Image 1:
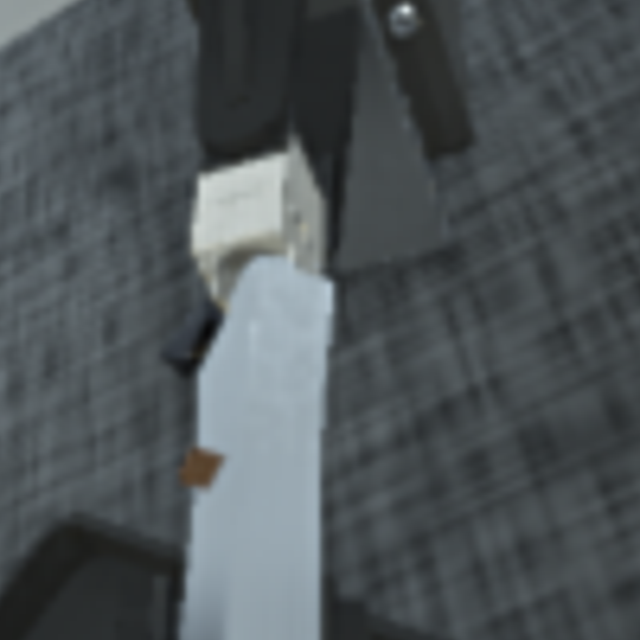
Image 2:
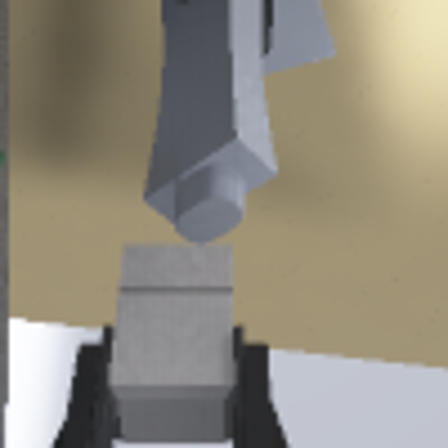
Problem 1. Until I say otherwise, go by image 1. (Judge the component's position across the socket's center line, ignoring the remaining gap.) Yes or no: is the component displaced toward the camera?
Yes

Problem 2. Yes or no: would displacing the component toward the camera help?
No

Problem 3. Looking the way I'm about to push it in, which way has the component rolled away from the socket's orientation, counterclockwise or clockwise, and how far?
Clockwise, 41°.

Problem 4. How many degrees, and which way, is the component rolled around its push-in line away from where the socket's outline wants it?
41° clockwise.

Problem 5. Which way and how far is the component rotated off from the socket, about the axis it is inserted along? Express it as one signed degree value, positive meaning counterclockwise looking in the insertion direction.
-41°

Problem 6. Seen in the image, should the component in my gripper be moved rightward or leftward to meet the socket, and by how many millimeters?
Leftward, 1.3 mm

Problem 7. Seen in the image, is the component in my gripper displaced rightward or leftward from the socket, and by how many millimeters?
Rightward, 1.3 mm

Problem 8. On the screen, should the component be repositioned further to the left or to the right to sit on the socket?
It should be repositioned further to the left.
